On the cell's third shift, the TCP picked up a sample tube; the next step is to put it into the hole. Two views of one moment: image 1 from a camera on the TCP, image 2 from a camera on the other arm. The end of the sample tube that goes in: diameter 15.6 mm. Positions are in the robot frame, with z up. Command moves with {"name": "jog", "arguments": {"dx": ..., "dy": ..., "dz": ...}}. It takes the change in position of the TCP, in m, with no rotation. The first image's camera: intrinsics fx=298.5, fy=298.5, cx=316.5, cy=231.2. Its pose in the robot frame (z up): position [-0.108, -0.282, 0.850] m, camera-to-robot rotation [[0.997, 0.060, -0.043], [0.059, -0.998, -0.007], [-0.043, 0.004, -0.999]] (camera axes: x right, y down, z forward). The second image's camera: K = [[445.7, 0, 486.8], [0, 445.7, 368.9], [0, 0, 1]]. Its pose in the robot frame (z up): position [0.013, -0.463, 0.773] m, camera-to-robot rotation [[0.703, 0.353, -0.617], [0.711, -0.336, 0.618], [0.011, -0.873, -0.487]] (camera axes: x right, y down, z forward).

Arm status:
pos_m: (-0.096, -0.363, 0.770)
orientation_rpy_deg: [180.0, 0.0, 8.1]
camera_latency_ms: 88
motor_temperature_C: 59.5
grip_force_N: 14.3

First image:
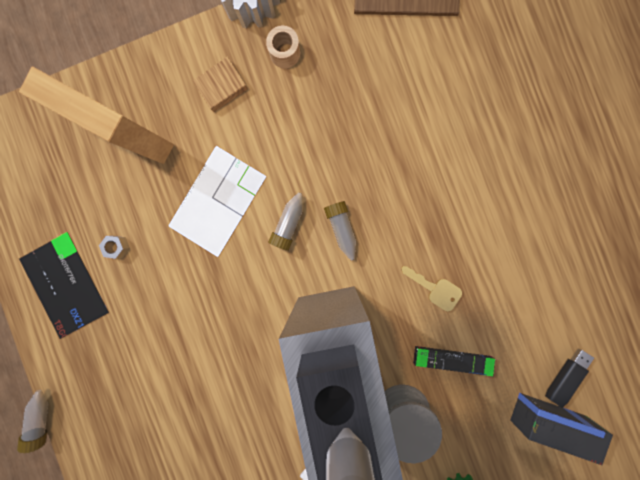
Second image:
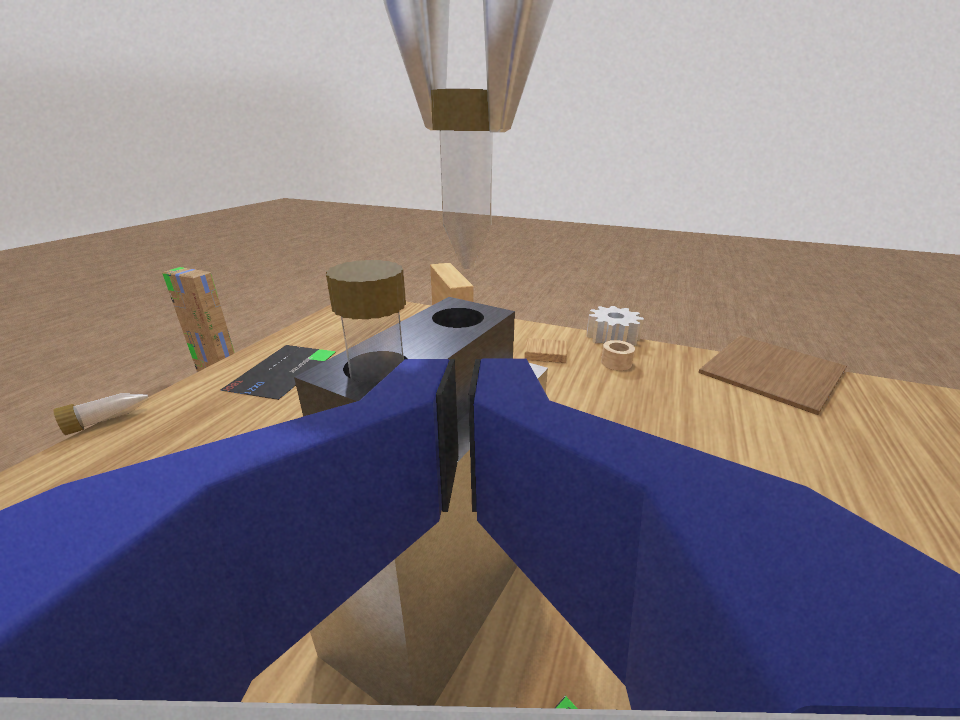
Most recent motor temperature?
59.5 C

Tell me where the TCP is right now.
(-0.096, -0.363, 0.770)

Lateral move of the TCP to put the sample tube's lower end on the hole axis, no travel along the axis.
{"name": "jog", "arguments": {"dx": -0.005, "dy": -0.001, "dz": 0.000}}

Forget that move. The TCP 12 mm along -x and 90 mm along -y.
{"name": "jog", "arguments": {"dx": -0.012, "dy": -0.090, "dz": 0.000}}
